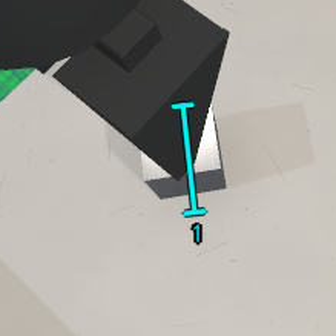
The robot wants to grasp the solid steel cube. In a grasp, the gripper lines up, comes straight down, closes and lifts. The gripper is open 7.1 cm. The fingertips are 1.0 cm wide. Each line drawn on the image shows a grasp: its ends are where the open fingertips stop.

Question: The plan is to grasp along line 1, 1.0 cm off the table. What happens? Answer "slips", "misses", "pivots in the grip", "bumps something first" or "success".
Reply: success
